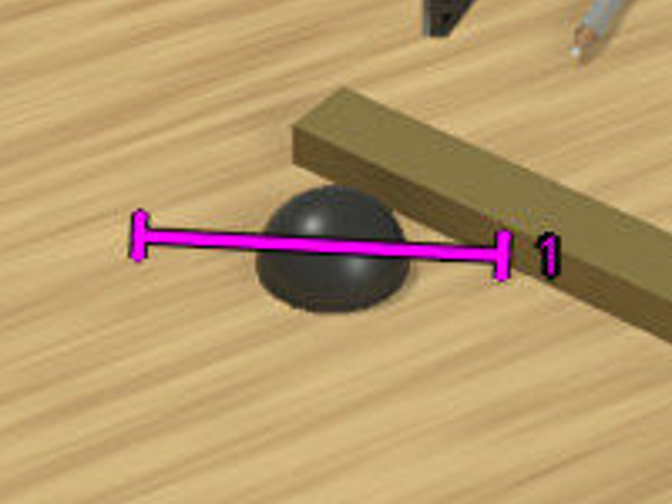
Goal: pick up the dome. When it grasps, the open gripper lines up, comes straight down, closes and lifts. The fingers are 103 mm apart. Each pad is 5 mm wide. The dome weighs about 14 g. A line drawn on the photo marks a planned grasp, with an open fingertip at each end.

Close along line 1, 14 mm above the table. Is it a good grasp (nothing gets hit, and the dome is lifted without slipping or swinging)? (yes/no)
no
